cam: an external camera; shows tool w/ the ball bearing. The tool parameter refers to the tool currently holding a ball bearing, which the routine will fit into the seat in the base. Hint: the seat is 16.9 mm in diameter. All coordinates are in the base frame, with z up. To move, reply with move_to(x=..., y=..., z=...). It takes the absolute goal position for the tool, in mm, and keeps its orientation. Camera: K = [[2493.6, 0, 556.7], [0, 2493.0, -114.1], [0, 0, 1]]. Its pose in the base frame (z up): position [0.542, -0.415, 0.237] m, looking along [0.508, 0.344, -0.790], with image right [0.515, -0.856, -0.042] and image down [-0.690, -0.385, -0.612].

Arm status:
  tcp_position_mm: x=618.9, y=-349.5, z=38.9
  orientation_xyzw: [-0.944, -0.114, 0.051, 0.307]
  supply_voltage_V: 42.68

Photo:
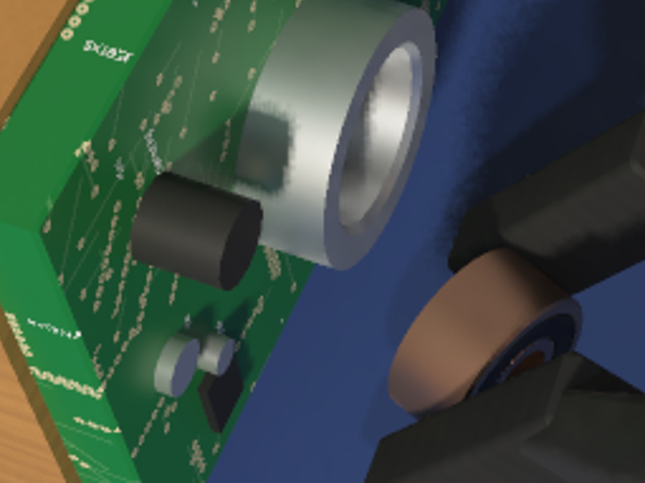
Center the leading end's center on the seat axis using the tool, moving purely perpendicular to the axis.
move_to(x=633.7, y=-346.9, z=39.1)

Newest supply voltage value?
42.68 V
